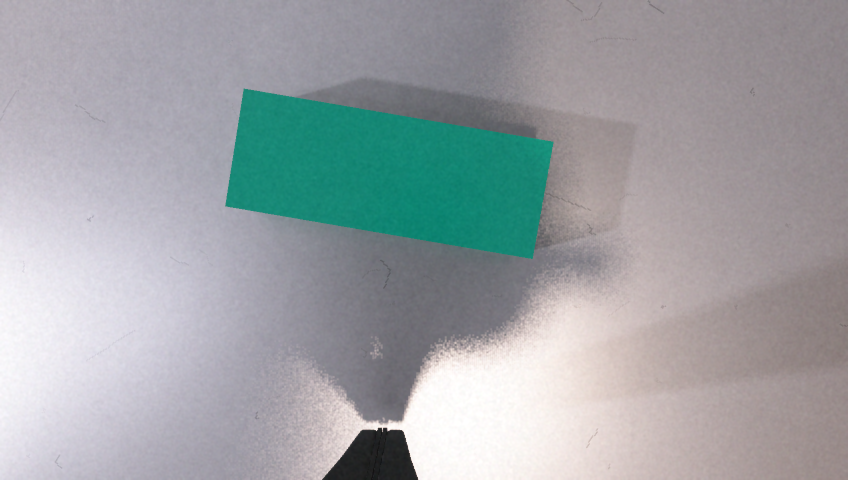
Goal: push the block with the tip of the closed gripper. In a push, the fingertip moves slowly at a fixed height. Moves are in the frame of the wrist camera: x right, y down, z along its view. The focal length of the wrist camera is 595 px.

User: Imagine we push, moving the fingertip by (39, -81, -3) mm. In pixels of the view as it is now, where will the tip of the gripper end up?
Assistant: (548, 105)

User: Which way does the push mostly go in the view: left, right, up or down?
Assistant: up

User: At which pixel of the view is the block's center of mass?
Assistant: (391, 177)

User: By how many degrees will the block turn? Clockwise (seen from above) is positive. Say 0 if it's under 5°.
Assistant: -45

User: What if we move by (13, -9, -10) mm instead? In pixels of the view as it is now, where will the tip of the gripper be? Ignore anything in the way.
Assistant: (439, 418)
